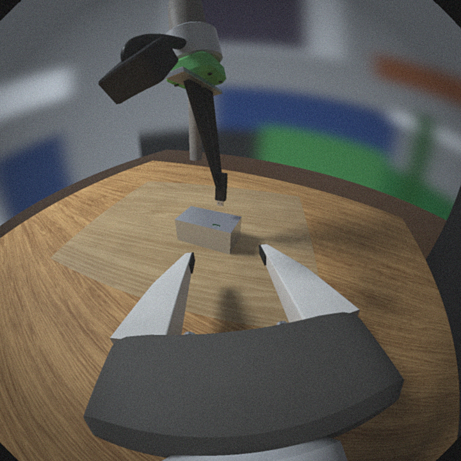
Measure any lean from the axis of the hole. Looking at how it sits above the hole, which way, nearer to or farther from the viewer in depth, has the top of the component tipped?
Away from the viewer
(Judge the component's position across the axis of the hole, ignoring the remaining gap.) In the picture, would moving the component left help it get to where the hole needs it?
Yes
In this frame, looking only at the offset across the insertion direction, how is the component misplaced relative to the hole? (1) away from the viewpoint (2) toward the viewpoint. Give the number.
1
